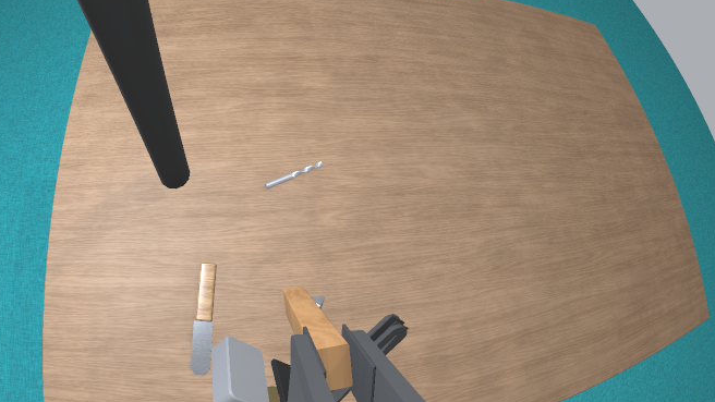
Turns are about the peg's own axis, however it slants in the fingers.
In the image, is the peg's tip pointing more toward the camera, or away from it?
Away
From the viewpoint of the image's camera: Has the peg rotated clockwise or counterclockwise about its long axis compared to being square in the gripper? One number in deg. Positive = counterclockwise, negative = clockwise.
7
